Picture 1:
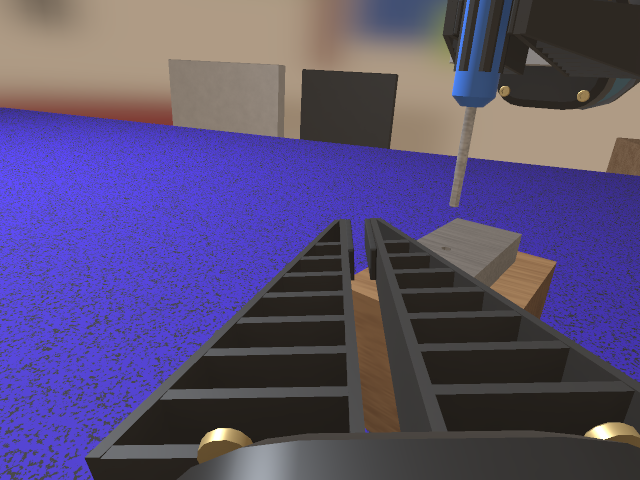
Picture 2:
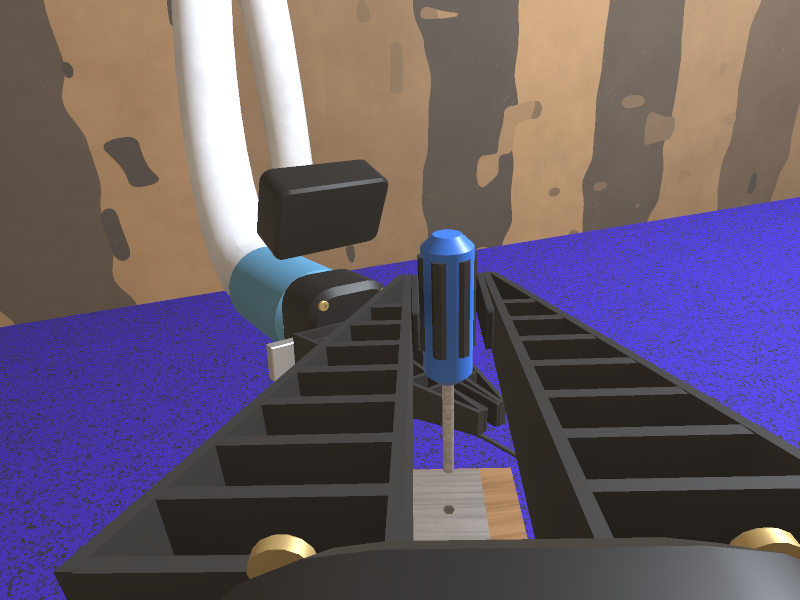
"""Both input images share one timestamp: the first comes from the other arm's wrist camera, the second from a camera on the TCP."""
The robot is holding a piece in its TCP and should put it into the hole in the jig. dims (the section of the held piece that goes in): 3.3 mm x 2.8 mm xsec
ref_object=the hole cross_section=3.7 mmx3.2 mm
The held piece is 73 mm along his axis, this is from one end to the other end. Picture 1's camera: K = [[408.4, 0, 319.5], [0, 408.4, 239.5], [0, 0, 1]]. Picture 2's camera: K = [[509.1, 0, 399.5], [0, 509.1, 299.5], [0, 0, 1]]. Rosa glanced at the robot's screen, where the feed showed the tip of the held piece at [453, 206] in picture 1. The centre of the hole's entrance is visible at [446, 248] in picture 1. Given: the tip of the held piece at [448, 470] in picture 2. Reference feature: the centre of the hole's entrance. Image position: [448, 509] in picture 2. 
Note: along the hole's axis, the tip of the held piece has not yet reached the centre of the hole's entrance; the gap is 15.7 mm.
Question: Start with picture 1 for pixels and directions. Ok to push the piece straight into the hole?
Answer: Yes. It's lined up and straight, so push it straight in.
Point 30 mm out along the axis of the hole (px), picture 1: [461, 164]
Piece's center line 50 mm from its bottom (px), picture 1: [482, 44]
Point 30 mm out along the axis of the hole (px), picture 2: [447, 432]
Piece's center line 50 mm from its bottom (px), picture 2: [447, 320]
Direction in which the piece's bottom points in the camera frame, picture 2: [0.05, 0.91, 0.42]
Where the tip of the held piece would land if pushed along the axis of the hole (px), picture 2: [449, 509]
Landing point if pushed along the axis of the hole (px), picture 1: [446, 248]
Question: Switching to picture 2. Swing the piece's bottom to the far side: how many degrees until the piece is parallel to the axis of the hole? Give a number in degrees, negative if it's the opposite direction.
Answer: 0.0
